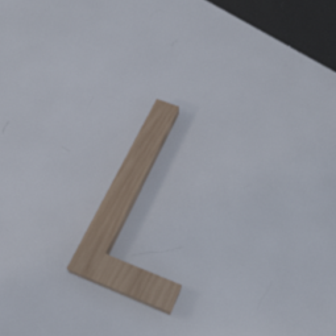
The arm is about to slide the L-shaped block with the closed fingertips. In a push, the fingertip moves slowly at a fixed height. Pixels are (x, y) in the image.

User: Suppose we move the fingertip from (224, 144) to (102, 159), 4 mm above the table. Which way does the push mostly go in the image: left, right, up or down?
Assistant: left

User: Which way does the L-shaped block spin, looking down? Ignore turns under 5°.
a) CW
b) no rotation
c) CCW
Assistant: c
